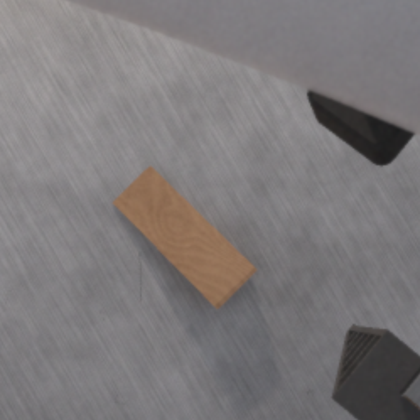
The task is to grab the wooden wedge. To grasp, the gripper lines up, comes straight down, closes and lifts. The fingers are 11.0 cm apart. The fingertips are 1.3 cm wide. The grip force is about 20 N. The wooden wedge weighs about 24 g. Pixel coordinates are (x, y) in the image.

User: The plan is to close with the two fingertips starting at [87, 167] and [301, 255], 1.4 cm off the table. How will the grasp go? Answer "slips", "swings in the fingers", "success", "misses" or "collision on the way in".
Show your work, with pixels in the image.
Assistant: Way in: clear.
The fingers overlap it by 1.5 cm from their tips.
They meet a corner or a slope.
That's too steep for friction to hold.
Answer: slips
